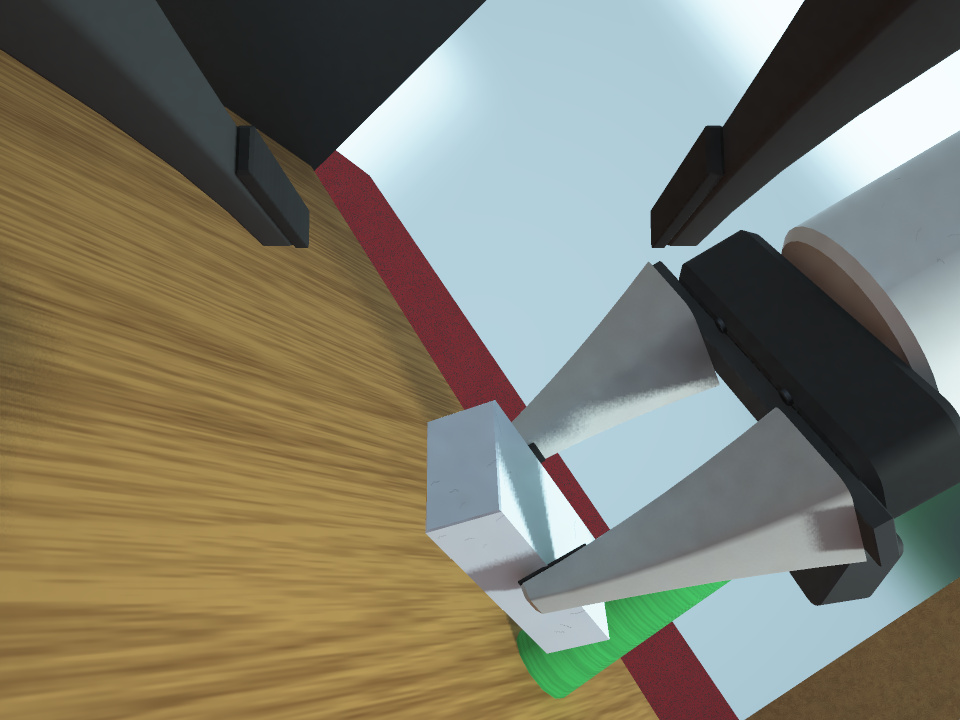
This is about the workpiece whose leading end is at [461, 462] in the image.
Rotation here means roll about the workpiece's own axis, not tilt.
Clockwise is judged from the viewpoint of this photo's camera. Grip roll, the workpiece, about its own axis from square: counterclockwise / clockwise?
clockwise
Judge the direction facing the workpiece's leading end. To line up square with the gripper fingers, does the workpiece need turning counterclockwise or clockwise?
counterclockwise
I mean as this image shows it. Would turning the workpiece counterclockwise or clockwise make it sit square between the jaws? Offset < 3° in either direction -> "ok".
counterclockwise
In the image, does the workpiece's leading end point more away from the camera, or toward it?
toward
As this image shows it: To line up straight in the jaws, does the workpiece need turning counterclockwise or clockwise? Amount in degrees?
17° counterclockwise
